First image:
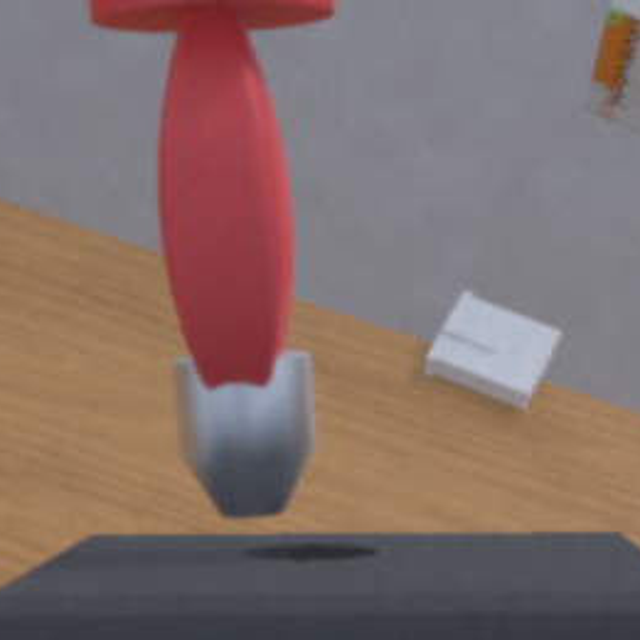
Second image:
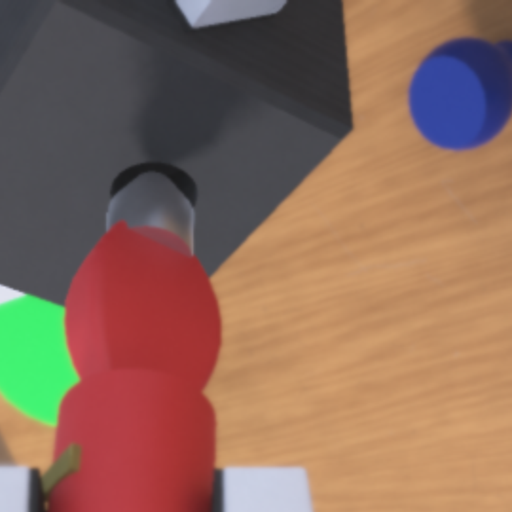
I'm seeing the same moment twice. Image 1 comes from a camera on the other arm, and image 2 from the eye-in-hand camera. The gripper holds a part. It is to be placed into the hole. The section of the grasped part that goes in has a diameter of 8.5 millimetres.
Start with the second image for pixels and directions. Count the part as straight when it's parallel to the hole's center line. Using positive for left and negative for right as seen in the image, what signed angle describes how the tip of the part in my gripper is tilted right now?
-3°
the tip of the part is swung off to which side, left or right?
right
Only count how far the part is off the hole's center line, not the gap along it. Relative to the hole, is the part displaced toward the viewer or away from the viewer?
Toward the viewer
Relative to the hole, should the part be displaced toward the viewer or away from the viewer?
Away from the viewer
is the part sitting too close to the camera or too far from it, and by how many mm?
too close to the camera, 3.9 mm
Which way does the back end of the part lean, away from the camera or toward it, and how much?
Toward the camera, 4 degrees.
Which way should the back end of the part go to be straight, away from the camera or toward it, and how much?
Away from the camera, 4 degrees.
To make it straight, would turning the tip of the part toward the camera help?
Yes
